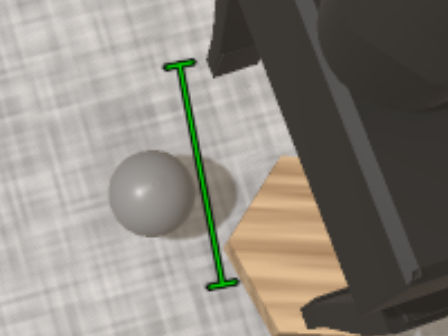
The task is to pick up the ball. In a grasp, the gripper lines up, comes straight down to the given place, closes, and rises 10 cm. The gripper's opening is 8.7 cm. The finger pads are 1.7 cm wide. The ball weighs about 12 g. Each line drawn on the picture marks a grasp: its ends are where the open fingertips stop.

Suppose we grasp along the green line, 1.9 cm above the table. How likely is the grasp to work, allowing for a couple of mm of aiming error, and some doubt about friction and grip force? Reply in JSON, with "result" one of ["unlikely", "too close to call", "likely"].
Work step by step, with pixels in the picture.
Open fingertips: (179, 64) and (222, 284)
Way in: clear.
The fingers overlap it by 1.0 cm from their tips.
They meet a corner or a slope.
That's too steep for friction to hold.
Answer: {"result": "unlikely"}
